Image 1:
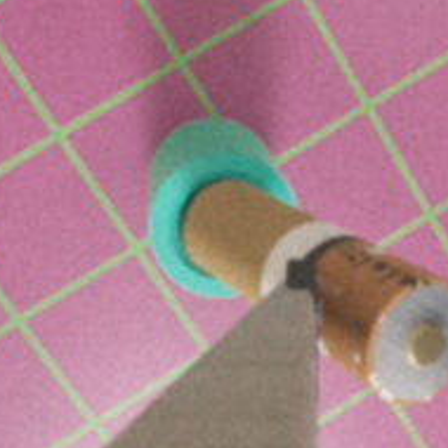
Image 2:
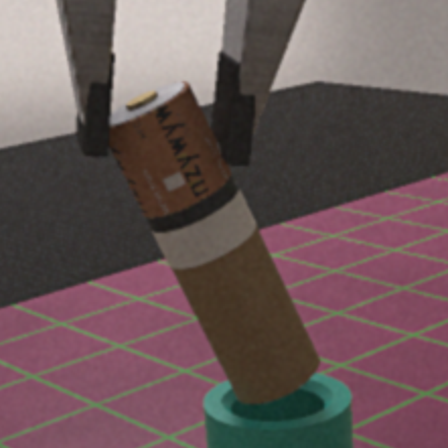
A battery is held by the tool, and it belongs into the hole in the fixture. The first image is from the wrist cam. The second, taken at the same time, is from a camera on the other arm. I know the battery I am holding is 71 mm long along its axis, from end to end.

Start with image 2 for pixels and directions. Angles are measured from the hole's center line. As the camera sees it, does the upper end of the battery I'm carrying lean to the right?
No

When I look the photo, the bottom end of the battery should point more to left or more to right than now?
left

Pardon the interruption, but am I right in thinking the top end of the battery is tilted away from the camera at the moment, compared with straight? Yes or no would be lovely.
No

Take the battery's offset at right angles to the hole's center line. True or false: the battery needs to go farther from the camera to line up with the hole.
True
